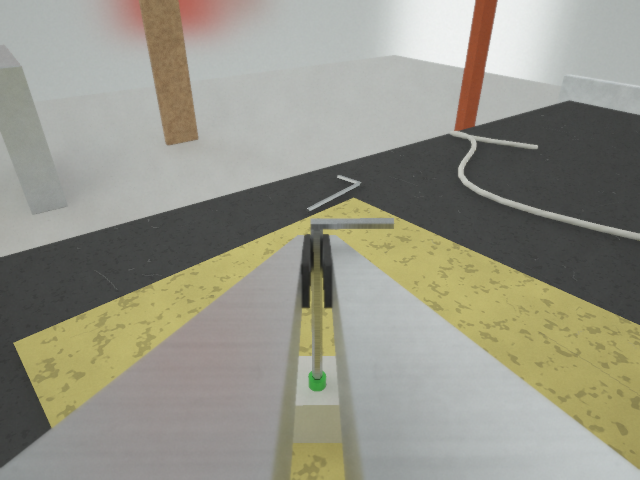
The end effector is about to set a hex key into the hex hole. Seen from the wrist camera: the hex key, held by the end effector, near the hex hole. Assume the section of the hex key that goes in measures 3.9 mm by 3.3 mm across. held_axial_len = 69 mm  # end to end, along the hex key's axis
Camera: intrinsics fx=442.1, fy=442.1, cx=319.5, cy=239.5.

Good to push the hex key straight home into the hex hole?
Yes. It's lined up and straight, so guide it straight in.
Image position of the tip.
[317, 375]
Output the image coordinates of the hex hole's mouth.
[317, 376]
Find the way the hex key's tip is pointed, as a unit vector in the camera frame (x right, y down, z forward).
[0.00, 0.85, 0.52]
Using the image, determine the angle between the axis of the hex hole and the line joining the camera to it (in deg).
42
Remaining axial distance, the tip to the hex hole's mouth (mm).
0 mm
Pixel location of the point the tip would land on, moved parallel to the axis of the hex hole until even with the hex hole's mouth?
[317, 376]
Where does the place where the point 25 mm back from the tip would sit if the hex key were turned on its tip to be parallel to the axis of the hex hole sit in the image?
[317, 327]
